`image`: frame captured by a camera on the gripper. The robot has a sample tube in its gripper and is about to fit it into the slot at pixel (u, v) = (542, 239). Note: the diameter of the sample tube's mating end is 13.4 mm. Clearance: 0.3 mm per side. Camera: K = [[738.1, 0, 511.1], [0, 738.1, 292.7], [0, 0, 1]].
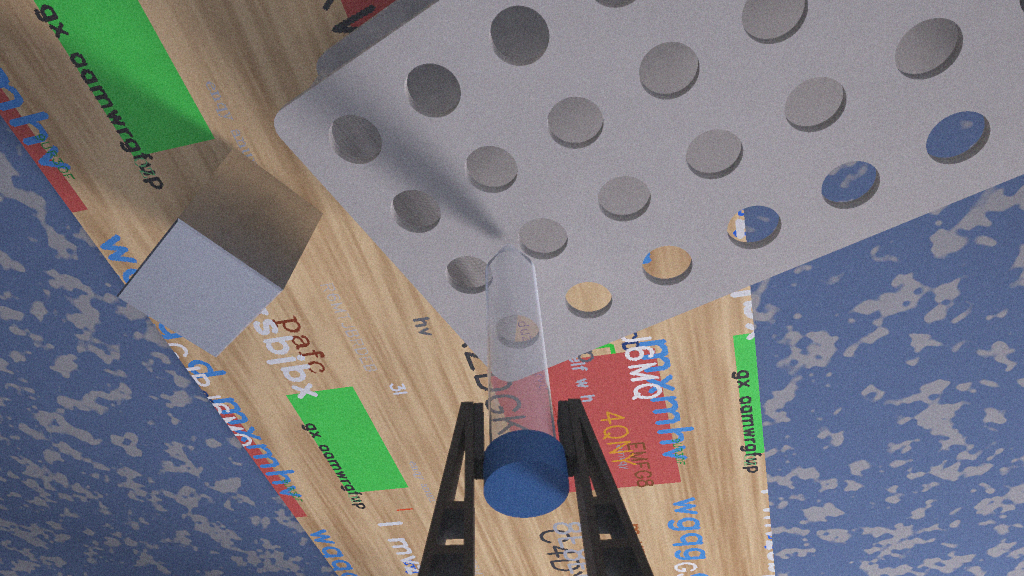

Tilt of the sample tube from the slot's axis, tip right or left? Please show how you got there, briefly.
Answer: Tip at (508, 248)
50 mm back along its center line: (517, 366)
If it were straight, that would be at (489, 376)
The difference has a component of 26.8 px right
At about 4.44 px/mm, that's 26.8 / 4.44 = 6.0 mm
Its tail end leans asin(6.0 / 50) = 7° that way, so its tip points left
Final answer: left
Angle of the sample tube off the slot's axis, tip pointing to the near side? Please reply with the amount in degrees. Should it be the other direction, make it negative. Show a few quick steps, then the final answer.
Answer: Tip at (508, 248)
50 mm back along its center line: (517, 366)
If it were straight, that would be at (489, 376)
The difference has a component of 11.4 px to the near side
At about 3.15 px/mm, that's 11.4 / 3.15 = 3.6 mm
Its tail end leans asin(3.6 / 50) = 4° that way, so its tip points to the far side
Final answer: -4
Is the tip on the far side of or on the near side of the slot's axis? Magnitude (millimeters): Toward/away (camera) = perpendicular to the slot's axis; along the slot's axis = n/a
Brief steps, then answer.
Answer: Tip at (508, 248), slot at (542, 239)
Gap along the axis ≈ 2.2 mm
Pushed straight in, it lands at (509, 244)
Its miss has a component of 8.8 px to the far side
Scale that way ≈ 2.93 px/mm
Offset = 8.8 / 2.93 = 3.0 mm
Final answer: far side, 3.0 mm
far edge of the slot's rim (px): (539, 259)
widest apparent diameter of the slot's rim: 50 px
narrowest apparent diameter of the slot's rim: 41 px
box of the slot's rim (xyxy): [517, 218, 567, 259]
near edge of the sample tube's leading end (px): (508, 243)
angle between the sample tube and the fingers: 0°
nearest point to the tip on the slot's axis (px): (542, 243)
